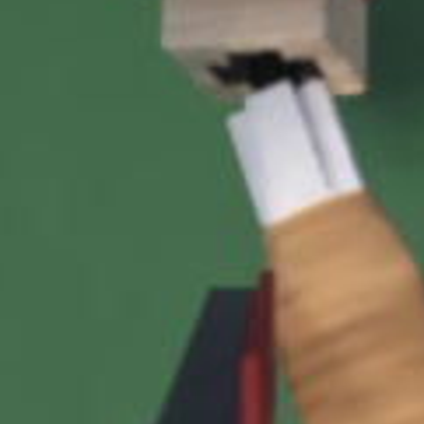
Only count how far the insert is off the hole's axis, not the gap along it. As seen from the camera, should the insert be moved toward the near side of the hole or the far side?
near

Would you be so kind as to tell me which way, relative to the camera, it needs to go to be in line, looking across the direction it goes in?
Toward the camera

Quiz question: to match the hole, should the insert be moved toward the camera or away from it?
Toward it

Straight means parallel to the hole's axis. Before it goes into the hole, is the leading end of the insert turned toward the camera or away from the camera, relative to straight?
away

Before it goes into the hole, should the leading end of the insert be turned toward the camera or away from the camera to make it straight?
toward

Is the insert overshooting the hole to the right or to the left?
right

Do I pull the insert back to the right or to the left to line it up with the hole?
left

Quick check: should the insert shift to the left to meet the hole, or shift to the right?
It should shift to the left.

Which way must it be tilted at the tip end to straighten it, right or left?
right

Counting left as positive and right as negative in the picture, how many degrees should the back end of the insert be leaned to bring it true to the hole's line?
19°

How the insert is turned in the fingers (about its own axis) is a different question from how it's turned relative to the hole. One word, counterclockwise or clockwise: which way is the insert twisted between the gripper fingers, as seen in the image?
counterclockwise

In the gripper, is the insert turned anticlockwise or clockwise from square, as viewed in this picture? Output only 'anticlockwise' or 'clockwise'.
anticlockwise

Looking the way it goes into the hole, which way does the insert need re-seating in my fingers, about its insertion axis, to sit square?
Clockwise
